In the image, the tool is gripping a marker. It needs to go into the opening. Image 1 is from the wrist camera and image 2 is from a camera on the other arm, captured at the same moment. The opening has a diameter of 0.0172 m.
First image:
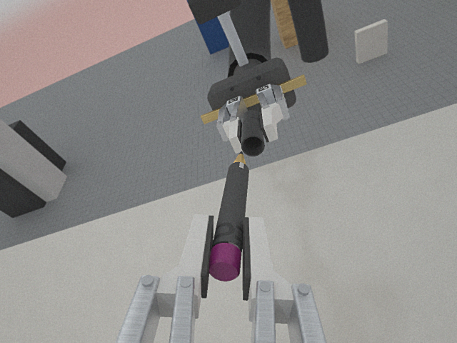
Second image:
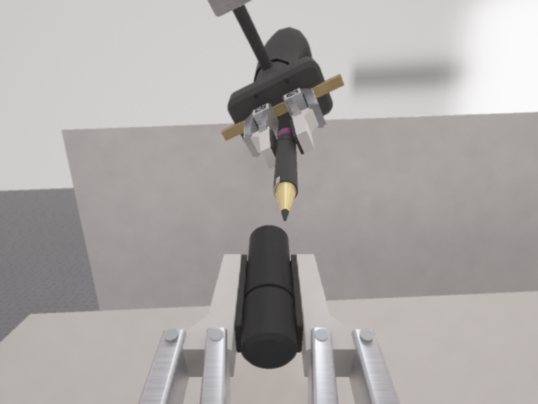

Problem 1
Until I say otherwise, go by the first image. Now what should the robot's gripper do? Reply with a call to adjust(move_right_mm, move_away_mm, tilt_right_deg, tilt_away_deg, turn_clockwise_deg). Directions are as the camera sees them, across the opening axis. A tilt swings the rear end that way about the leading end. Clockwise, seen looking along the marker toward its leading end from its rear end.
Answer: adjust(9.4, 1.1, 3, 0, 0)
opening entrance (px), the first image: x=252, y=146
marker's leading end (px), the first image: x=241, y=151
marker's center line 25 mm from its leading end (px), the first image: x=239, y=168
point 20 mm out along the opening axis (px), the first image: x=253, y=157
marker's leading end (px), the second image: x=284, y=220
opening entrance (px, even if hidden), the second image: x=269, y=241
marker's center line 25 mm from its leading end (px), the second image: x=285, y=195
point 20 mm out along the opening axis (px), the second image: x=269, y=218
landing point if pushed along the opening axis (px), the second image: x=285, y=234
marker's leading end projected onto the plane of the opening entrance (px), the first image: x=241, y=145
